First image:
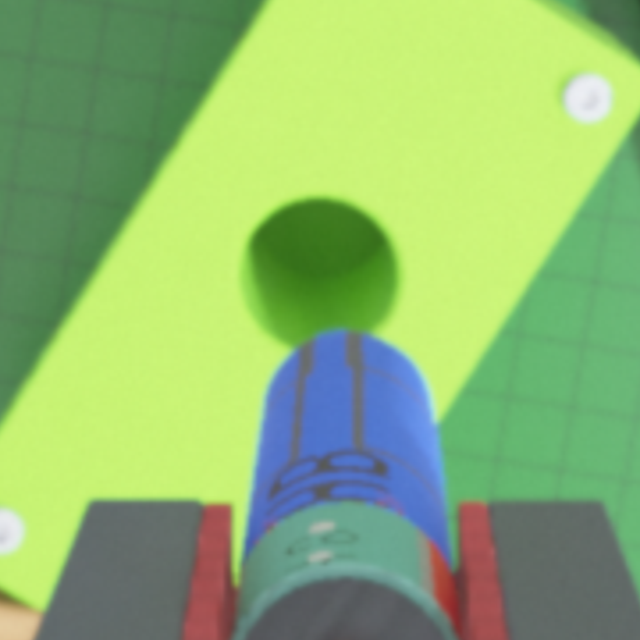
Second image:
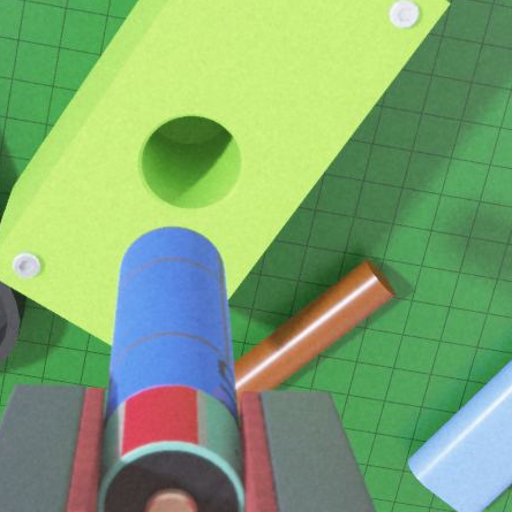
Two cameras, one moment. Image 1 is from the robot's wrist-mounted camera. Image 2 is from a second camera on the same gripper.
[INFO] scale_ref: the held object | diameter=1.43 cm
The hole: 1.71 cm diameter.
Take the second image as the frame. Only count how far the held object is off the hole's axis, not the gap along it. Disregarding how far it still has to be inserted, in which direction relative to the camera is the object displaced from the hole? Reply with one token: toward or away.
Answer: toward
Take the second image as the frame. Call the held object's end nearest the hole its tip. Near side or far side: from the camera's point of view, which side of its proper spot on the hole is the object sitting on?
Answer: Near side
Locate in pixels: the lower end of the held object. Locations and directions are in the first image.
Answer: (347, 413)
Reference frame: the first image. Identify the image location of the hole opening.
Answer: (318, 275)
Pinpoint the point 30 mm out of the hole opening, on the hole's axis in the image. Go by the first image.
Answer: (312, 357)
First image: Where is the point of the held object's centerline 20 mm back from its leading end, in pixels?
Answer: (346, 499)
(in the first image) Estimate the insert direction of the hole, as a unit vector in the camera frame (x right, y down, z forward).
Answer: [0.00, -0.09, 1.00]
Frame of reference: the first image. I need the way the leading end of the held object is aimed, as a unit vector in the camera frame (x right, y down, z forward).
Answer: [0.00, -0.09, 1.00]
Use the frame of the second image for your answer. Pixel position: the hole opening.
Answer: (191, 164)
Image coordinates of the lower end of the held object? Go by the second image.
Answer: (172, 273)
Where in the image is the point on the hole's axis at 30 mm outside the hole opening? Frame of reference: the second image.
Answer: (194, 237)
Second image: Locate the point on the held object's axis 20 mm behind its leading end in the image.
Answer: (172, 348)
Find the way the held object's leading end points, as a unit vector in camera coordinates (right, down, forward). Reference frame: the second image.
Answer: [0.00, -0.28, 0.96]
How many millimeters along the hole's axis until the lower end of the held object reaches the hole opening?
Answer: 43 mm
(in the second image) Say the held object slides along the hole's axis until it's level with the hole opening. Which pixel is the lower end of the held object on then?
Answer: (172, 159)
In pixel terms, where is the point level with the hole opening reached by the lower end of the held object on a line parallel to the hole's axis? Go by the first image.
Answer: (348, 283)
